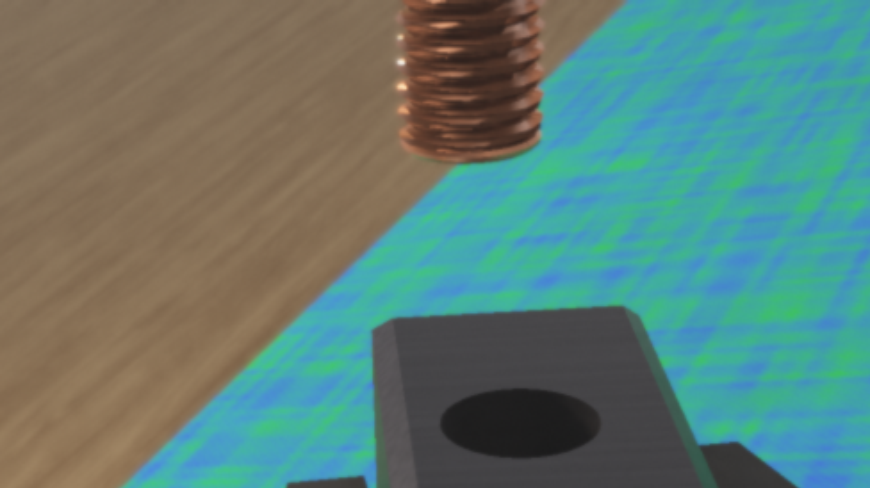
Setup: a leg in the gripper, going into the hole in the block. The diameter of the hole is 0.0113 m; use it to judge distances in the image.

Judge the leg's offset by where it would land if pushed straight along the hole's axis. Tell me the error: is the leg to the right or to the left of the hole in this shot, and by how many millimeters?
To the left, 3.4 millimeters
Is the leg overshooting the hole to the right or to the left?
left
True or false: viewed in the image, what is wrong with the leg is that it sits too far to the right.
False
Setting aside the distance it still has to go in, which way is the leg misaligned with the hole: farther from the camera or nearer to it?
Farther
